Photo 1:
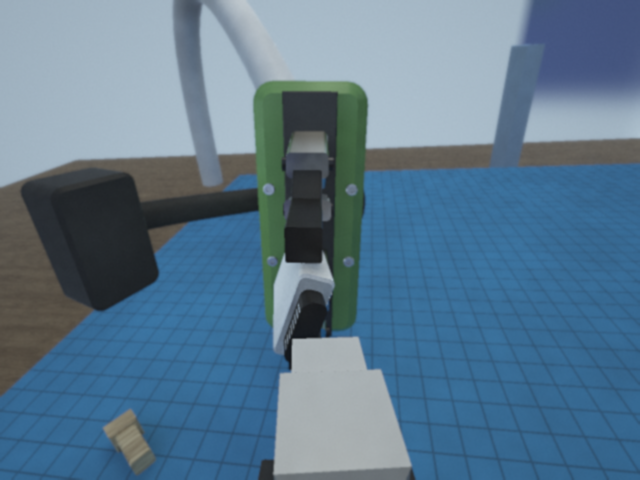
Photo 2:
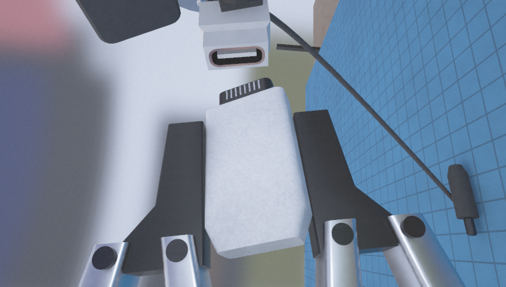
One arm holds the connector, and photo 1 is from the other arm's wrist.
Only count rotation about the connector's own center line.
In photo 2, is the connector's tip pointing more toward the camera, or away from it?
Away
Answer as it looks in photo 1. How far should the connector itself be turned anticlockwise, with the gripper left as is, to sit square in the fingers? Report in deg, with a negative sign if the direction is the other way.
19
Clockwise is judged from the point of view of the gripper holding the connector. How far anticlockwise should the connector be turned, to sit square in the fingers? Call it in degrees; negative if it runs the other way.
-19
